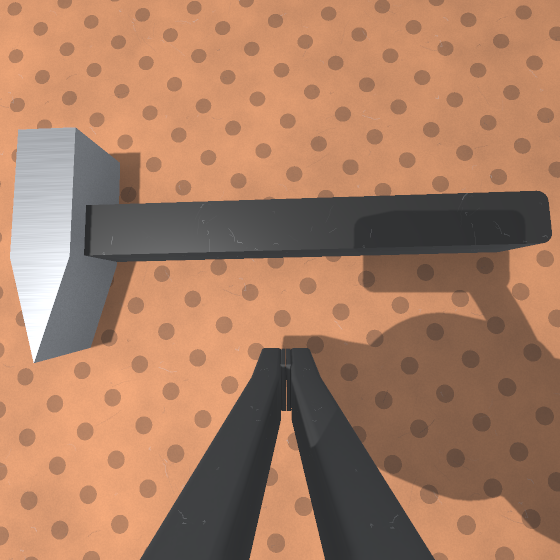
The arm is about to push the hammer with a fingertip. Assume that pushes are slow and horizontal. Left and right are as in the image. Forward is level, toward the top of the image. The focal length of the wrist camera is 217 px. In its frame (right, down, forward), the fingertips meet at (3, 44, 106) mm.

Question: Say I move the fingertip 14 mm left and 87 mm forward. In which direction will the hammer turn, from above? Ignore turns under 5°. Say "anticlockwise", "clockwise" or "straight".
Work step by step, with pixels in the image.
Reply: The push goes from (285, 369) to (258, 196).
In the image, it goes mostly up.
The center of mass is at (99, 228). Projected to the push's height, it's at (94, 226).
The push's line passes right of the center of mass.
Pushing up, right of the center of mass, turns it counterclockwise.
Answer: anticlockwise
